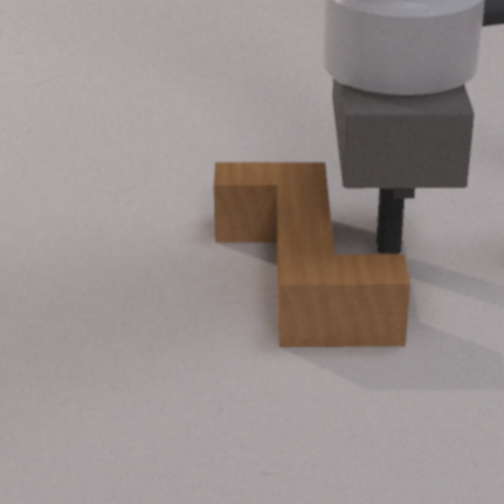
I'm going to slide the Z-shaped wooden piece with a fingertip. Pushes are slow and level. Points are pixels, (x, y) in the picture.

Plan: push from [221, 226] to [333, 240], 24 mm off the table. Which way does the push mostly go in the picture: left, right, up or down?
right

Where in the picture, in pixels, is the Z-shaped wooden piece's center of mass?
[303, 248]

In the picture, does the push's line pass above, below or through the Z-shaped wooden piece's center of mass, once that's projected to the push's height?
Through it

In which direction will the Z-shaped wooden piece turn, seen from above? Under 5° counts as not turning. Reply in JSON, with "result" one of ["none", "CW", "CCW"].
{"result": "none"}
